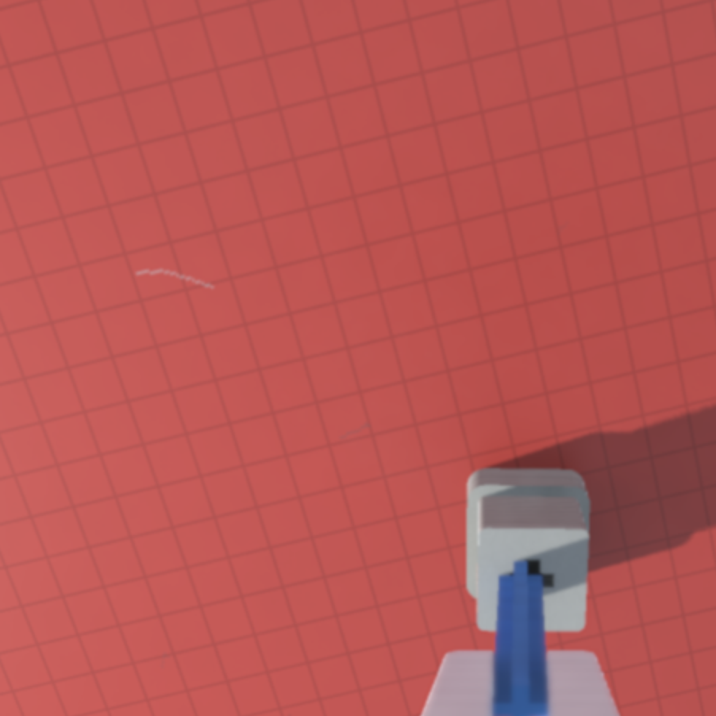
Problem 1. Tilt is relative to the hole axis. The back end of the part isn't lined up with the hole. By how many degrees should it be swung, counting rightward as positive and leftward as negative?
+2°

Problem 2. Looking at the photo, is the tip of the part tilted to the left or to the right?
To the right.

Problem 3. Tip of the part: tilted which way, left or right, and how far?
2° to the right

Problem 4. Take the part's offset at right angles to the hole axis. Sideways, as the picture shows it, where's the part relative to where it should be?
Too far left

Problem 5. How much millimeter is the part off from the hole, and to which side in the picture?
2 mm to the left

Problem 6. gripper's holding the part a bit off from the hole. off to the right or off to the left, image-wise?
to the left
